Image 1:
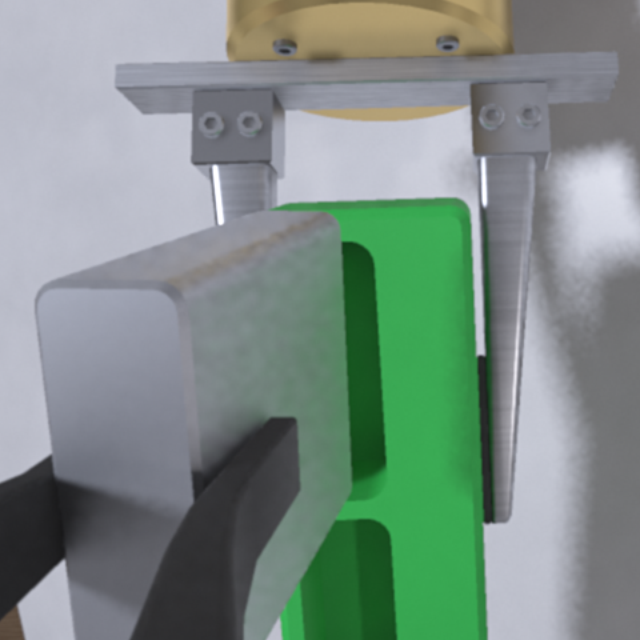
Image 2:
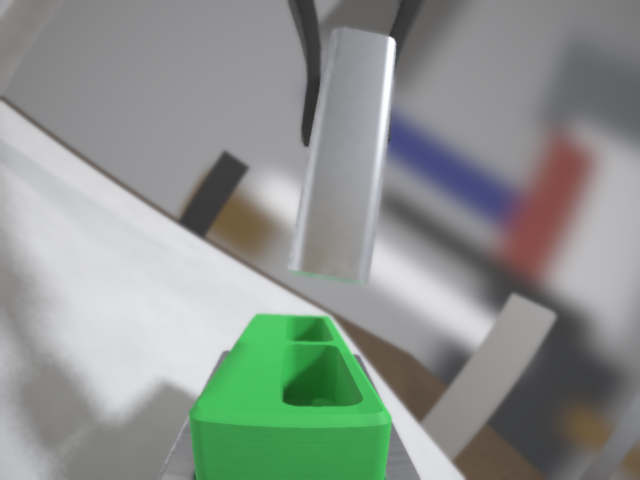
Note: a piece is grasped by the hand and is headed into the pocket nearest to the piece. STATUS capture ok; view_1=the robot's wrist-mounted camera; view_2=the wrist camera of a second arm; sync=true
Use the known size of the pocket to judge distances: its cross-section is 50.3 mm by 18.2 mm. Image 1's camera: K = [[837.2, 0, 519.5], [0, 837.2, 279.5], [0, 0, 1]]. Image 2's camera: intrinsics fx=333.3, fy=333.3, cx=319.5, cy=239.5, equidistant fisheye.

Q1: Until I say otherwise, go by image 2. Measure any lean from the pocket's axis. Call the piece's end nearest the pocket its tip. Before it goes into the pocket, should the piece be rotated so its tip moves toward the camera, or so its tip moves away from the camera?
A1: It should be rotated so its tip moves away from the camera.

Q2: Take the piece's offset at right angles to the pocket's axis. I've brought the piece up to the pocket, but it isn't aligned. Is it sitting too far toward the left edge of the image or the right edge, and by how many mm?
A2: The right edge, 0.8 mm

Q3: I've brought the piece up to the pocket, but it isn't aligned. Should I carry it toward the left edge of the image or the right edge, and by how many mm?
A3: The left edge, 0.8 mm

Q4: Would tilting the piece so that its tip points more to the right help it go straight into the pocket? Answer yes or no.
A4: yes

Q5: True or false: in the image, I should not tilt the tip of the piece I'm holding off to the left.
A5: True

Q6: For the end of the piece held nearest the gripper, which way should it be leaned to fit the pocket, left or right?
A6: left

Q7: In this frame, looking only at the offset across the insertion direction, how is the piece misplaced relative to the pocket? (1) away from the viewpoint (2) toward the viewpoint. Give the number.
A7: 2
